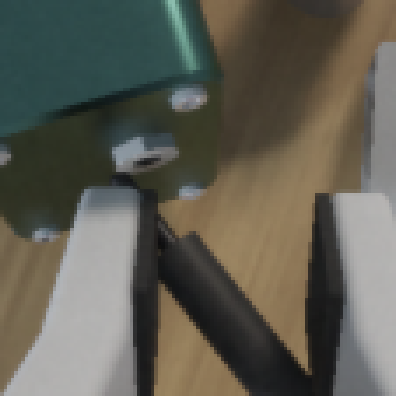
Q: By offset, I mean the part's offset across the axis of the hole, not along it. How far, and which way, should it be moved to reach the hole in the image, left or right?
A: 5 mm right
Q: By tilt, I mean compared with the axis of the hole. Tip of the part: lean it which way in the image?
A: Right
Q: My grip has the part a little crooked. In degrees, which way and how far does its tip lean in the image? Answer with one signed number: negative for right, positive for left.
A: 21°
